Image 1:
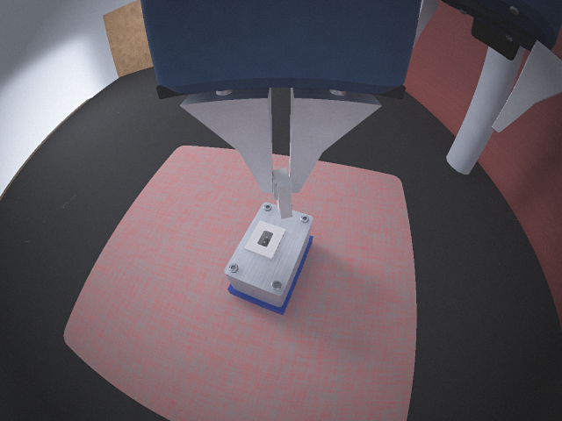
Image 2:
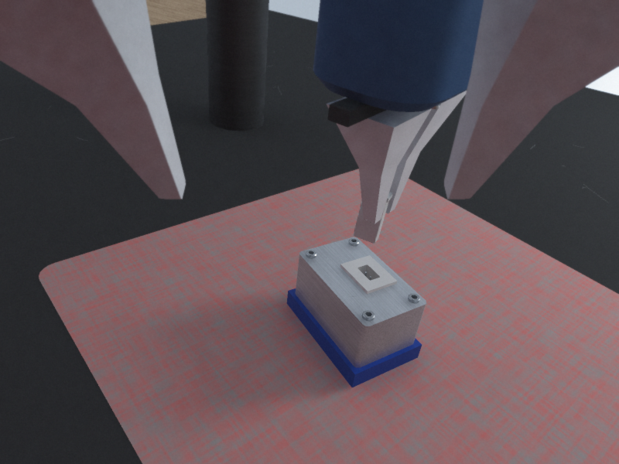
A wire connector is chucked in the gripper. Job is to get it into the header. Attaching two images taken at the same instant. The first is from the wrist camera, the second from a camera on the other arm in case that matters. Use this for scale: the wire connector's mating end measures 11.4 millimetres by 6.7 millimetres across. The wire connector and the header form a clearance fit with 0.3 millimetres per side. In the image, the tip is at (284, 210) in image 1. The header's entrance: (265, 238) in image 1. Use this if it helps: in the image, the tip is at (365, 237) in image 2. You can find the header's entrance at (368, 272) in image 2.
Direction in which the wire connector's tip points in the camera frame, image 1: [0.06, 0.65, 0.76]
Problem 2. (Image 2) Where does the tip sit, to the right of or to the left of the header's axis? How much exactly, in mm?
Left, 5 mm
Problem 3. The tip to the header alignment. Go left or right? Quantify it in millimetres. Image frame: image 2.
Right, 5 mm
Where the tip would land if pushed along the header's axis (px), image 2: (356, 283)
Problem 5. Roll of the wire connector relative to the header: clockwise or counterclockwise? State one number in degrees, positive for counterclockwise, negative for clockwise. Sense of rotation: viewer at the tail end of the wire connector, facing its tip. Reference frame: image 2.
+33
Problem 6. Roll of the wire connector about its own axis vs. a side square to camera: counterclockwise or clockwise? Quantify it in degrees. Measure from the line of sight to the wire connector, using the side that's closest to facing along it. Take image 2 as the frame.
Clockwise, 12 degrees
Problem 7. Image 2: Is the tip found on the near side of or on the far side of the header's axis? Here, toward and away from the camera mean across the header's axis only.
Near side
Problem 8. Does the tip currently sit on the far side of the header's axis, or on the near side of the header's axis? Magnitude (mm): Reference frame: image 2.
Near side, 11 mm
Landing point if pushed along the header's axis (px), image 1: (283, 238)
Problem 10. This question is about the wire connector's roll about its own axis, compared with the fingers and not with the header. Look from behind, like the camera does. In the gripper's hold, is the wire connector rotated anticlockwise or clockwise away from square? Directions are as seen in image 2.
It's rotated anticlockwise by 11 degrees.
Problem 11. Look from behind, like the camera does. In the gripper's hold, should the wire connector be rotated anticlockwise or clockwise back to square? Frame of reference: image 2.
It should be rotated clockwise by 11 degrees.
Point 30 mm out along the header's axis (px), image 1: (262, 210)
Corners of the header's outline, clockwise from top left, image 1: (264, 230), (273, 233), (266, 247), (256, 243)
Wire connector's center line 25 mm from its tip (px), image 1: (281, 177)
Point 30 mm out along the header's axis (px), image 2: (378, 226)
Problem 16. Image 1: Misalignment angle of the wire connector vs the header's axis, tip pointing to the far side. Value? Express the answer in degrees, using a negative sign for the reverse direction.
-2
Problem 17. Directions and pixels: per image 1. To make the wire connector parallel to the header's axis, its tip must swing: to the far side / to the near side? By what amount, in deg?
Far side, 2 degrees
